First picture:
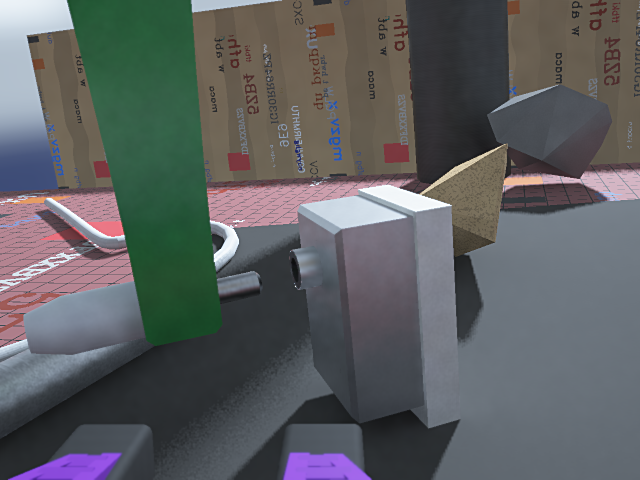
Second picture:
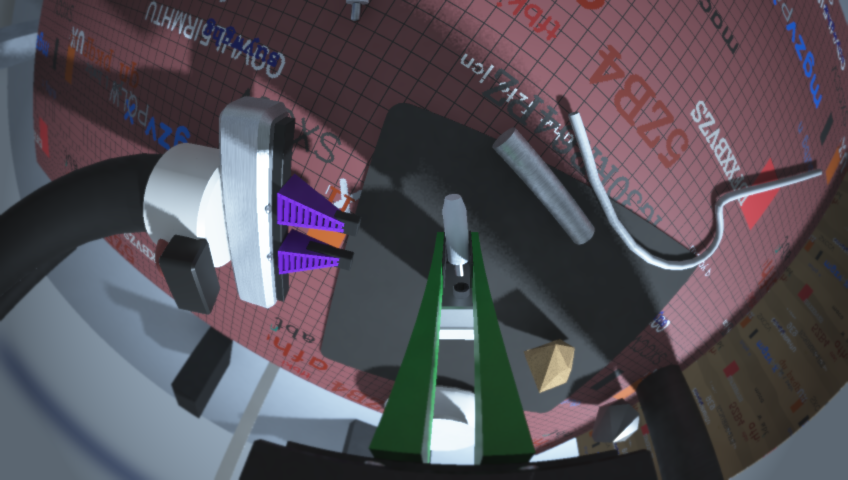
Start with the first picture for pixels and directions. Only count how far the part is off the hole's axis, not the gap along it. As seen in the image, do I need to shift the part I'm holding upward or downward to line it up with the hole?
upward
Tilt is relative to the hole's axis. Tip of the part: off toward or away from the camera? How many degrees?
Away, 4°
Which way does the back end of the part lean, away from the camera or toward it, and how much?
Toward the camera, 4 degrees.
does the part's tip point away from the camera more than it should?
yes
